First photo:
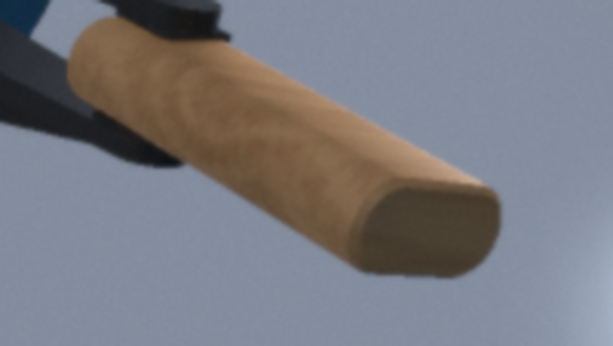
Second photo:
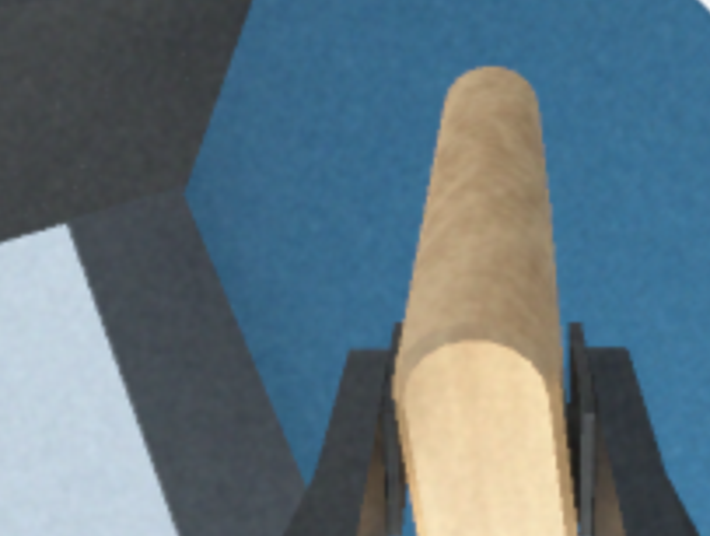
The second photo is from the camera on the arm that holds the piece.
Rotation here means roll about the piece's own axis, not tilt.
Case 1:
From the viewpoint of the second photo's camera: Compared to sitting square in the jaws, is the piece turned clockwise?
No
